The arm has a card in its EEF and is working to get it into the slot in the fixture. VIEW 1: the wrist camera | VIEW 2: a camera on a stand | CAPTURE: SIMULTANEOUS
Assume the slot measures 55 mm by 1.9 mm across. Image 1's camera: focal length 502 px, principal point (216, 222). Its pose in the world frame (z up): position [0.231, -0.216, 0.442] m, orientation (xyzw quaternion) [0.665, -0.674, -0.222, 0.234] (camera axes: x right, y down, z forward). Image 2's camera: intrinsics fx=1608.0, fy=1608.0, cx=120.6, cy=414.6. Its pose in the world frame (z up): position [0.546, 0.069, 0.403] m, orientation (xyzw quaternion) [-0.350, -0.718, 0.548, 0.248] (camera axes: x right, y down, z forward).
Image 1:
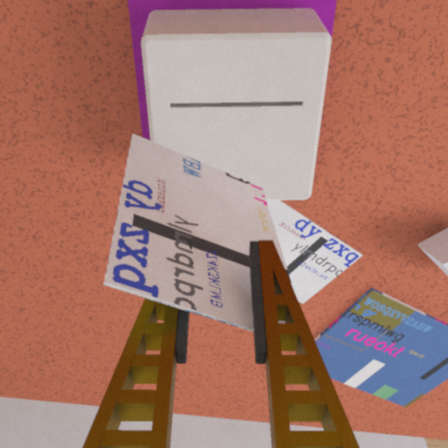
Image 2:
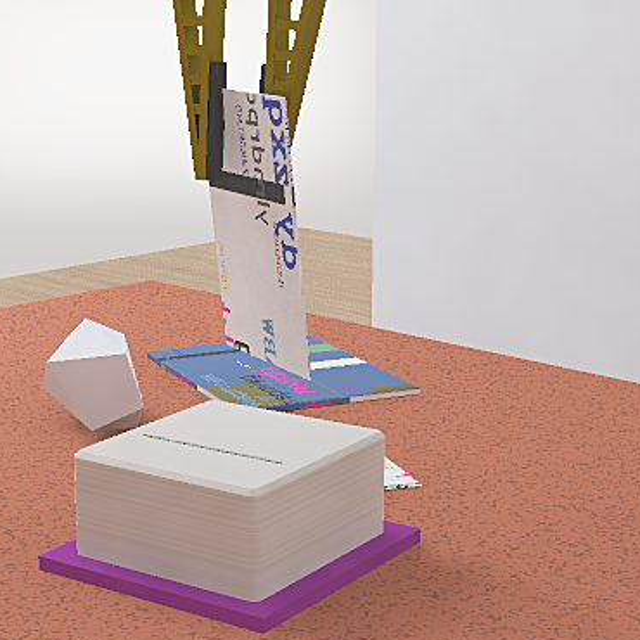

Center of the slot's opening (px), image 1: (236, 104)
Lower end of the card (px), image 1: (199, 162)
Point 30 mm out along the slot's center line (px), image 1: (240, 139)
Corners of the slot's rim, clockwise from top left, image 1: (170, 103), (301, 101), (301, 106), (171, 108)
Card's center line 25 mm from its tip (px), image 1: (202, 193)
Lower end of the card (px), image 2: (267, 361)
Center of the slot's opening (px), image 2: (211, 448)
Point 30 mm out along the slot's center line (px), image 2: (210, 358)
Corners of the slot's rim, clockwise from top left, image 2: (144, 435), (147, 434), (282, 461), (279, 463)
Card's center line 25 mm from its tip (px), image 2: (259, 285)
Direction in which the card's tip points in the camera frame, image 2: [0.13, 0.94, 0.32]
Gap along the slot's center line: 29.1 mm
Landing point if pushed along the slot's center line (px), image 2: (267, 448)
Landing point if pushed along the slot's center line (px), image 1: (199, 126)

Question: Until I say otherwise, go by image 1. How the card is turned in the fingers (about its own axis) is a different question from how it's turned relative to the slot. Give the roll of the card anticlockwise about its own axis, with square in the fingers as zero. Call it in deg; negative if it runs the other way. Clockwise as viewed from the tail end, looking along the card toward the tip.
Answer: -26

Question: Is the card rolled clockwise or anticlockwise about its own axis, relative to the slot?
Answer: Clockwise

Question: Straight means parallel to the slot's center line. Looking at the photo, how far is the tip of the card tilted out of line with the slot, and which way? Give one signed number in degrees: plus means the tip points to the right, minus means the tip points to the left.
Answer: -3°

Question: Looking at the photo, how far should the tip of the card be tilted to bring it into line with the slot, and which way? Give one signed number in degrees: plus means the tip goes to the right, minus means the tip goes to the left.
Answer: 3°

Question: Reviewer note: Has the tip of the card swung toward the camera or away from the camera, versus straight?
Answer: The tip has swung 5° away from the camera.

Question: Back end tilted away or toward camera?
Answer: toward

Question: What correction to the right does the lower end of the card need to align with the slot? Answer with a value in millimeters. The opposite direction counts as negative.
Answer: 15.8

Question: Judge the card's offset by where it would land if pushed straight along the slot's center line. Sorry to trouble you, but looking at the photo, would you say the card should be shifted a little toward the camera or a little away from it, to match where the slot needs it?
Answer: toward
